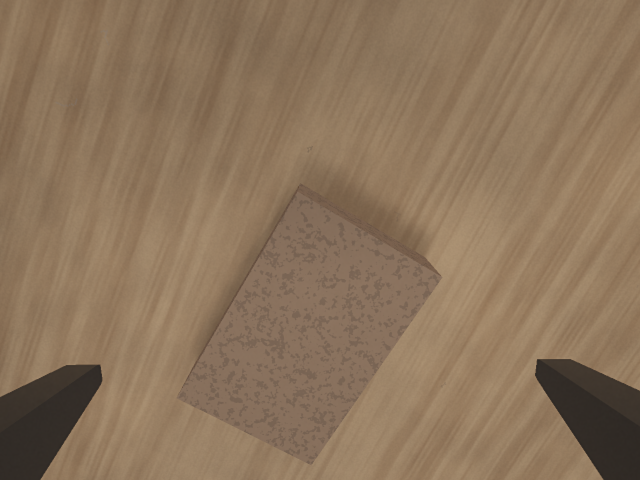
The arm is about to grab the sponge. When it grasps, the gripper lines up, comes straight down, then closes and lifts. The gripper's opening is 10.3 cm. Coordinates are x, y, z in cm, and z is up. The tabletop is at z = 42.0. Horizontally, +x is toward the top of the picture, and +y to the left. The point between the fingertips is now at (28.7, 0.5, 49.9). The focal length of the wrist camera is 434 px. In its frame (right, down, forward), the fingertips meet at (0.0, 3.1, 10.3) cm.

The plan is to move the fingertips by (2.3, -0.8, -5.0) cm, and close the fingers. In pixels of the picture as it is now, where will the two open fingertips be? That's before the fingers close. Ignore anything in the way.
(187, 230) and (494, 227)

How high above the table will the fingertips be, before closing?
2.9 cm

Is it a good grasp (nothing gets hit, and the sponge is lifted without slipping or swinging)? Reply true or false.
false

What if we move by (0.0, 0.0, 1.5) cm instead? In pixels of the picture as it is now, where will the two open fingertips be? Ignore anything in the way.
(65, 412) and (571, 405)

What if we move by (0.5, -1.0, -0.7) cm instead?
(155, 337) and (565, 332)

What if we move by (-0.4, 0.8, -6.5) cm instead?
(163, 292) and (431, 289)

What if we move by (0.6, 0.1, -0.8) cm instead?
(110, 331) and (518, 326)

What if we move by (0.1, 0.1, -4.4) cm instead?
(162, 299) and (469, 295)

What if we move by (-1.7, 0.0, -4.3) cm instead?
(168, 349) and (468, 346)

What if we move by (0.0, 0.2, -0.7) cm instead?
(108, 356) and (514, 351)
